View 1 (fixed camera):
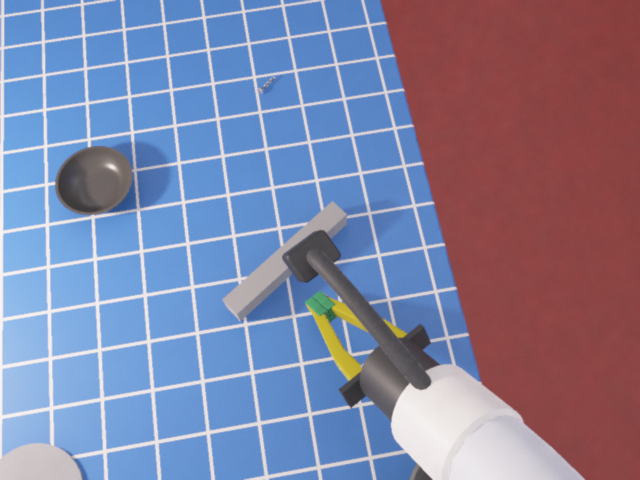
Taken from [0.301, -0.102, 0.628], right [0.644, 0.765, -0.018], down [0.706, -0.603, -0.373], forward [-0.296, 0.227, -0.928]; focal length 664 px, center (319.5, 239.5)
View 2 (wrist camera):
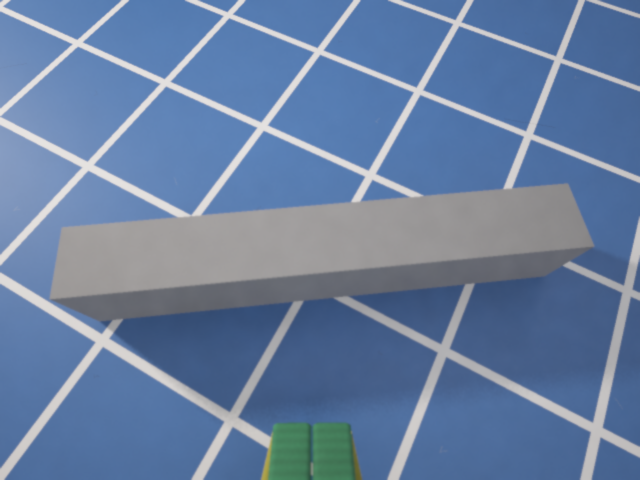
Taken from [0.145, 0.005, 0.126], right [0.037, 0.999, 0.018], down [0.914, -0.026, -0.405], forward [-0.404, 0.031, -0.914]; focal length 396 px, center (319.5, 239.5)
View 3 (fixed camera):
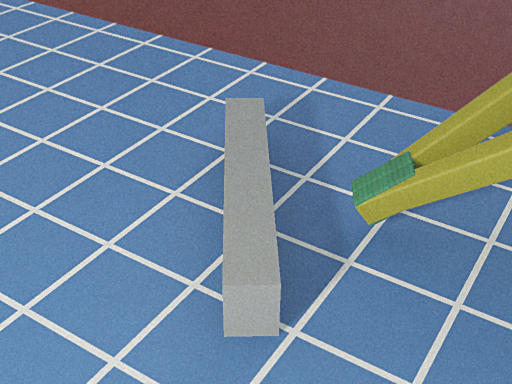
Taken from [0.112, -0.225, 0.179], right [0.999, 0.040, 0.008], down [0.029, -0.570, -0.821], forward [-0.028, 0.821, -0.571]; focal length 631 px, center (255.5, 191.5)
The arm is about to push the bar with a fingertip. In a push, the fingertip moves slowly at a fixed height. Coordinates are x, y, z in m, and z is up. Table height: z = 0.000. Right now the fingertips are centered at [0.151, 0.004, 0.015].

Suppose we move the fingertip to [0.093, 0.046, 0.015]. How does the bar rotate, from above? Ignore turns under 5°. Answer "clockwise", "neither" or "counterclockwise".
counterclockwise
